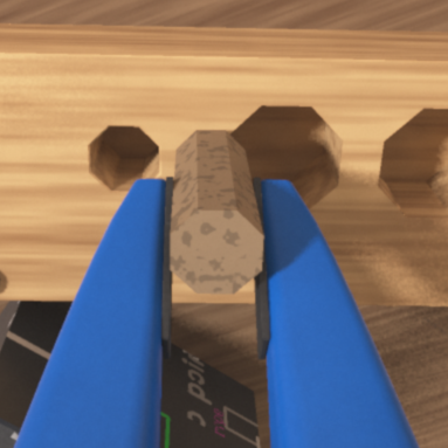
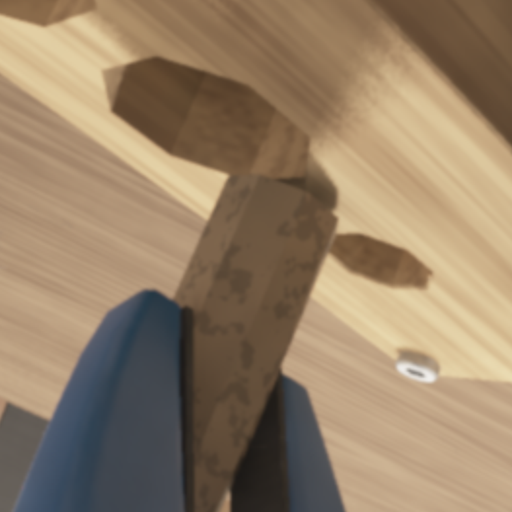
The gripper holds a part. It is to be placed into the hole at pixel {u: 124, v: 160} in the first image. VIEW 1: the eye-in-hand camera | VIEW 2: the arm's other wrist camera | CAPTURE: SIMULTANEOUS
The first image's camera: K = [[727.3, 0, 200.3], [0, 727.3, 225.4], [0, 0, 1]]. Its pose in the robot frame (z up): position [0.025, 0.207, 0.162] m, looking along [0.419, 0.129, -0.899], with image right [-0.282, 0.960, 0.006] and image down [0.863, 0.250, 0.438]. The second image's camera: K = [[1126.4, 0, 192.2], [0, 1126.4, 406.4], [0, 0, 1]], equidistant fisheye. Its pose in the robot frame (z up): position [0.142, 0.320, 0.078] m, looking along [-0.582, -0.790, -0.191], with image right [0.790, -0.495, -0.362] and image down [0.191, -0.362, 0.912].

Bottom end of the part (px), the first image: (210, 163)
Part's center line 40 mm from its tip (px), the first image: (216, 252)
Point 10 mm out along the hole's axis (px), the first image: (120, 179)
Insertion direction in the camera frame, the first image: [-0.01, -0.44, 0.90]
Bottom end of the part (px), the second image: (282, 205)
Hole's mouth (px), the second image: (377, 262)
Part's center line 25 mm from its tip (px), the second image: (196, 407)
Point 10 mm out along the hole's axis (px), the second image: (350, 335)
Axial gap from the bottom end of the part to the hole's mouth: 1.9 mm
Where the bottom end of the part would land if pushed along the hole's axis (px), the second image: (288, 191)
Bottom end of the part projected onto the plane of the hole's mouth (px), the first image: (210, 159)
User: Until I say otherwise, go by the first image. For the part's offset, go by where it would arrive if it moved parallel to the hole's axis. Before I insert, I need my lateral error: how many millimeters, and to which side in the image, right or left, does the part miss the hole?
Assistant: 16.6 mm, right
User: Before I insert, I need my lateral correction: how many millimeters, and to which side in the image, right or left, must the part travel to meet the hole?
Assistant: 16.6 mm, left
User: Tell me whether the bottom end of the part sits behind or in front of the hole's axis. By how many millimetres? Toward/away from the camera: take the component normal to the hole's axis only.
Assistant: In front, 1.9 mm
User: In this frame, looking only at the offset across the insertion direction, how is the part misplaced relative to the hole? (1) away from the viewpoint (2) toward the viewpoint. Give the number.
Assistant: 2
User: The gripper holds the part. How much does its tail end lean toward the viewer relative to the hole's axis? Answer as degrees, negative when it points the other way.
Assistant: 2
